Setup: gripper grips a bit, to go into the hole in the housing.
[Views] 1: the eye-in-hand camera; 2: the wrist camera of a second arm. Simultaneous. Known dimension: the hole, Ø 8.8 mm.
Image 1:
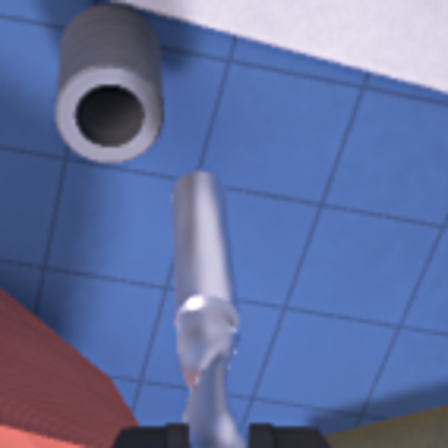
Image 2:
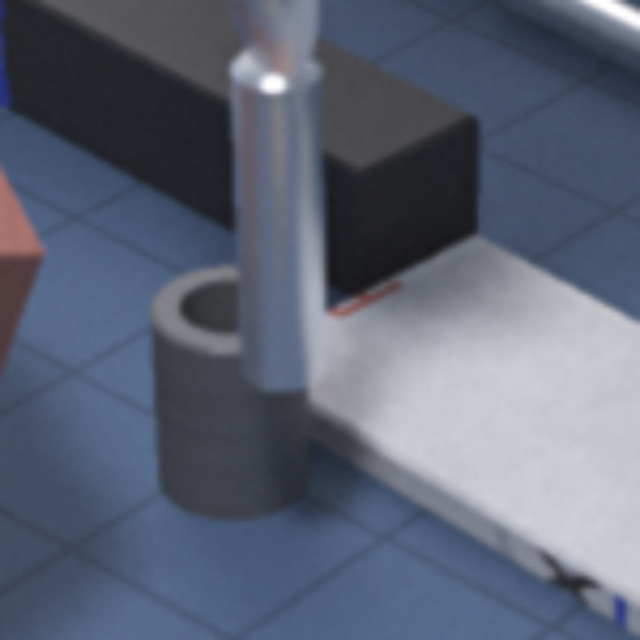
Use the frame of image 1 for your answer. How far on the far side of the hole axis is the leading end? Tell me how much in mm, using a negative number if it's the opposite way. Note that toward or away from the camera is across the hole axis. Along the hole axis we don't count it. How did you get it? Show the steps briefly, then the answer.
Image 1: leading end at x=198, y=193, hole at x=109, y=116
Image 2: leading end at x=283, y=375, hole at x=229, y=306
Let g be the gap along the axis, d the offset away from image 1's camera, and s the offset to the right in image 1
s ≈ 10.7 mm
In image 1 it looks 9.6 mm out along the axis: 0.46 g + 0.89 d - 0.07 s = 9.6
In image 2 it looks -5.9 mm out along the axis: 0.83 g - 0.48 d - 0.27 s = -5.9
Solving: g = 2.4 mm, d = 10.4 mm
=> 10.4
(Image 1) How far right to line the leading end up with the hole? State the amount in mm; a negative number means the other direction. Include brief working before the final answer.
Leading end at x=198, y=193, hole at x=109, y=116
Gap along the axis ≈ 2.4 mm
Pushed straight in, it lands at x=197, y=183
Its miss has a component of 83.9 px right
Scale that way ≈ 7.83 px/mm
Offset = 83.9 / 7.83 = 10.7 mm
=> -10.7
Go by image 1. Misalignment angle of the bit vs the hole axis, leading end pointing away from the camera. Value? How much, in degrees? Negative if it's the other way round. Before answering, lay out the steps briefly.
If it were straight, the bit would be seen about 31° from end-on
It's seen about 29° from end-on
Its rear end leans 31 - 29 = 2° toward the camera, so its leading end points away from the camera
=> 2
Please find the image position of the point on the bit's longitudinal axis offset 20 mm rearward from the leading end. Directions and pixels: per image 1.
x=204, y=277
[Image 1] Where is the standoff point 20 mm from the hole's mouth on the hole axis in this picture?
x=109, y=198
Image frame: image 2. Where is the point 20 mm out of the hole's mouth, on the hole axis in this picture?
x=223, y=109
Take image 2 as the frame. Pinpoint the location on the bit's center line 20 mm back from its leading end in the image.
x=278, y=169
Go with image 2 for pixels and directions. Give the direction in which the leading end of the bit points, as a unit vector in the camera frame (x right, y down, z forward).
[-0.10, 0.81, 0.58]
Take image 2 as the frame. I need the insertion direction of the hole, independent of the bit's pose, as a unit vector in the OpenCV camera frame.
[-0.11, 0.79, 0.60]
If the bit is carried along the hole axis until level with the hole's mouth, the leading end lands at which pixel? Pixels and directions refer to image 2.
x=283, y=398
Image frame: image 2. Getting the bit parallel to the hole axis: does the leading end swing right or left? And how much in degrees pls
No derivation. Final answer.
0°
